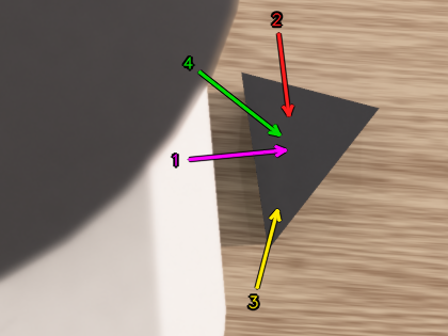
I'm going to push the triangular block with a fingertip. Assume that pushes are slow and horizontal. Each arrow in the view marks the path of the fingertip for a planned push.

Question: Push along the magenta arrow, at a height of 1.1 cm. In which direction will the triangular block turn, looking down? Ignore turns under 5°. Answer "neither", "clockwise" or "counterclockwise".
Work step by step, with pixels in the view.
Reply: The push goes from (189, 159) to (284, 150).
In the view, it goes mostly right.
The center of mass is at (293, 147).
The push's line passes through the center of mass.
Pushing right, through the center of mass, slides it with almost no turn.
Answer: neither
